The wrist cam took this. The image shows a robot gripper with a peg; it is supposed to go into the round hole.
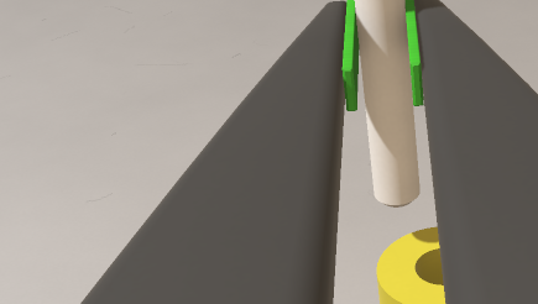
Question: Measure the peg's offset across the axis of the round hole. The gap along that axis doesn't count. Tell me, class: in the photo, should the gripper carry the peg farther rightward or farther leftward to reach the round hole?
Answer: It should carry it farther rightward.
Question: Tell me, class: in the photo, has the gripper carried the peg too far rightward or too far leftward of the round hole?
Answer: It has carried it too far leftward.
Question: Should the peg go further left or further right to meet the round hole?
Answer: right
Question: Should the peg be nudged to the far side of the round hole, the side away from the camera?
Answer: No
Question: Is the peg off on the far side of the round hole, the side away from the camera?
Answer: Yes
